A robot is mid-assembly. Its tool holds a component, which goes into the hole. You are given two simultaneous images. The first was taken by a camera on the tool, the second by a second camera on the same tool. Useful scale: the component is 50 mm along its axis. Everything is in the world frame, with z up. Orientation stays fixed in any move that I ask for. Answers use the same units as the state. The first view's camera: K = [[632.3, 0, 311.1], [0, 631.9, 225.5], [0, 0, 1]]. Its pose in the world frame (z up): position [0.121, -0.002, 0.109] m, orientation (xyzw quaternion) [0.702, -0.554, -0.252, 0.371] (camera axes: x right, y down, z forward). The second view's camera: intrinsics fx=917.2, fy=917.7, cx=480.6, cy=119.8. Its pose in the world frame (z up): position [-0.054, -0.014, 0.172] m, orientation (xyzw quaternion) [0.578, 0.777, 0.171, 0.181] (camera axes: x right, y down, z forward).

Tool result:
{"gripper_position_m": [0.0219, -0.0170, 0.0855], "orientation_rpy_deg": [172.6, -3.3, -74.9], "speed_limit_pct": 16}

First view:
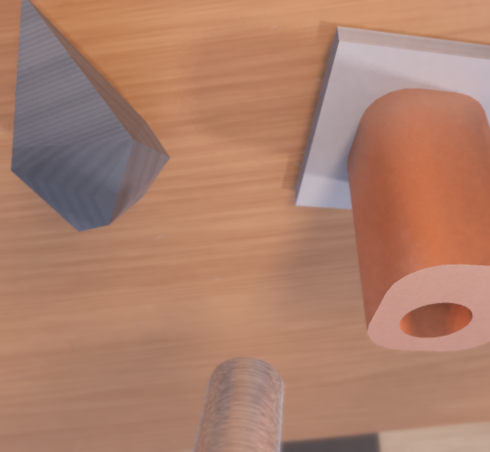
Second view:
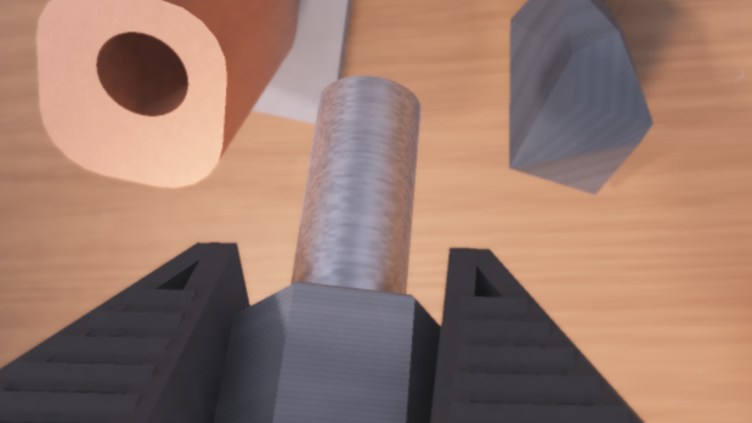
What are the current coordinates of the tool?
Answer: [0.0219, -0.0170, 0.0855]
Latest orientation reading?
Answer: [172.6, -3.3, -74.9]
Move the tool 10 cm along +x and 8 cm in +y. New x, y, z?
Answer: [0.1219, 0.0630, 0.0855]
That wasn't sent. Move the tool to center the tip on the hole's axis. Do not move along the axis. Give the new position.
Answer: [0.0337, -0.0527, 0.0855]
